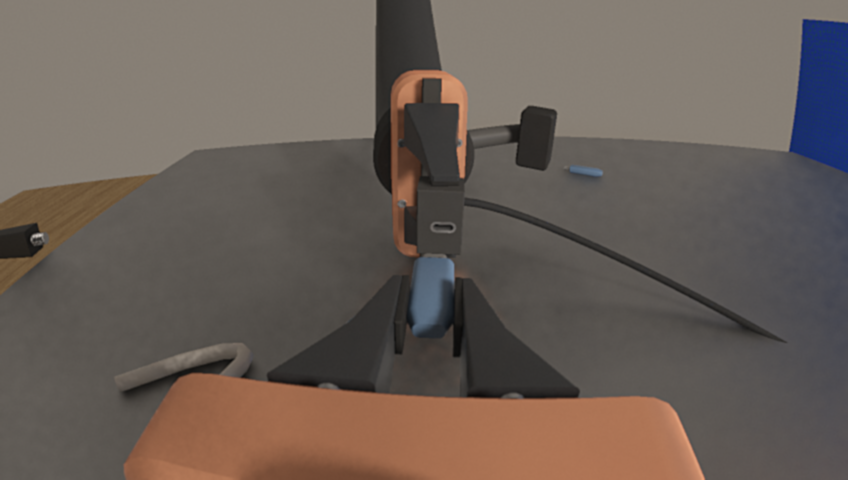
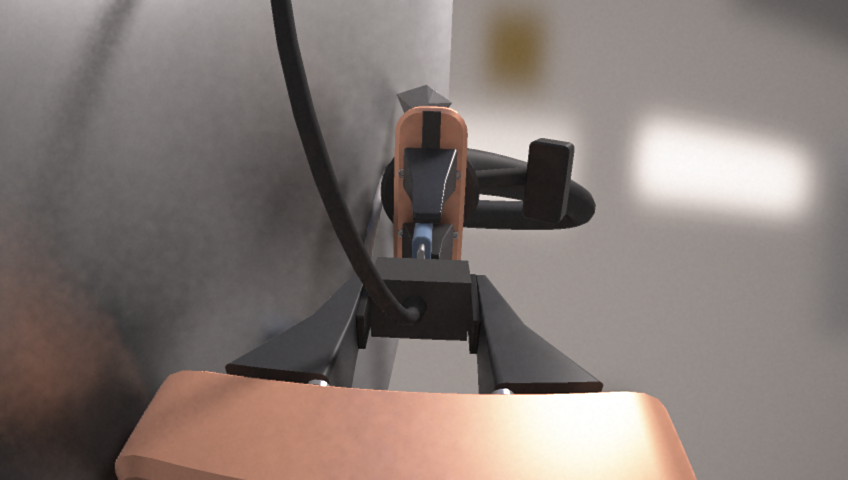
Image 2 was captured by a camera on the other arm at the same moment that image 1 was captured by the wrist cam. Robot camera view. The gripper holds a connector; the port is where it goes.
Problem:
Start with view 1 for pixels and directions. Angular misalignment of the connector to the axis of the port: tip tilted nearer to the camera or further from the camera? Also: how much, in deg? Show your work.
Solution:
If it were straight, the connector would be seen about 29° from end-on
It's seen about 29° from end-on
Its back end leans 29 - 29 = 0°
Answer: 0°

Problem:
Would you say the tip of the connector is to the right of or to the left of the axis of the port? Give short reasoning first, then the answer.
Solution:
Tip at (434, 256), port at (443, 227)
Gap along the axis ≈ 25.1 mm
Pushed straight in, it lands at (436, 226)
Its miss has a component of 6.3 px to the left
Scale that way ≈ 2.46 px/mm
Offset = 6.3 / 2.46 = 2.6 mm
Answer: Left

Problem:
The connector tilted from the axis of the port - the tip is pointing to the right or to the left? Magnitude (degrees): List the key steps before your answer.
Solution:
Tip at (434, 256)
30 mm back along its center line: (430, 305)
If it were straight, that would be at (431, 304)
The difference has a component of 0.3 px to the left
At about 3.34 px/mm, that's 0.3 / 3.34 = 0.1 mm
Its back end leans asin(0.1 / 30) = 0° that way
Answer: 0°
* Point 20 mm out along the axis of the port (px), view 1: (442, 250)
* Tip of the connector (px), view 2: (420, 260)
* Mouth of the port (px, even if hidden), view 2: (417, 281)
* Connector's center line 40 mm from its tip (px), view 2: (424, 228)
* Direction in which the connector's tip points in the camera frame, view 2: [-0.03, 0.32, -0.95]
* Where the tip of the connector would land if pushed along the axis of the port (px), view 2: (417, 288)
